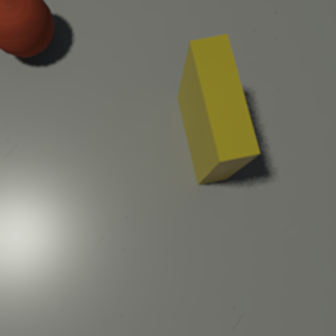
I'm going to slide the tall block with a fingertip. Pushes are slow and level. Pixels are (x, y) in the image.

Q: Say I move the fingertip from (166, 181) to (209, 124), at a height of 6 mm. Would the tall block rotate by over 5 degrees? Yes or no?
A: Yes
